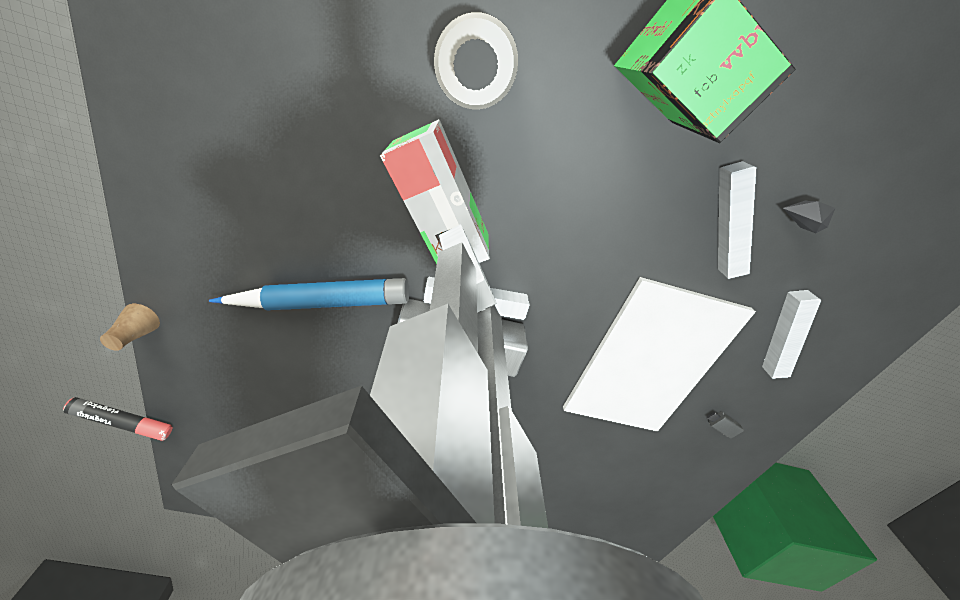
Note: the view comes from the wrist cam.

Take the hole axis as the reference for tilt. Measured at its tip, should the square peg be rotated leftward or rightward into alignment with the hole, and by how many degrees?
Rightward, 9°
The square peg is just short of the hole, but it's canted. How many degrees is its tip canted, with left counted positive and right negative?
+9°
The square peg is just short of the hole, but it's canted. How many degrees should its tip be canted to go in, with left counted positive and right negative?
-9°
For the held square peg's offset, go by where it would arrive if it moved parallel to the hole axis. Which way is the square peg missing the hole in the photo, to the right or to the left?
It's missing it to the right.
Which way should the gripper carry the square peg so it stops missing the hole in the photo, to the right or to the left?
It should carry it to the left.
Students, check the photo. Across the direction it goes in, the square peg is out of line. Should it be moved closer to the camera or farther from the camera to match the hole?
Farther
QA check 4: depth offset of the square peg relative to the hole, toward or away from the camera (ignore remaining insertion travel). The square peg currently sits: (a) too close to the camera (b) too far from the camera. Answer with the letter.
a
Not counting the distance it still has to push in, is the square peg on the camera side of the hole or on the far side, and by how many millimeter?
On the camera side, 2.9 mm.
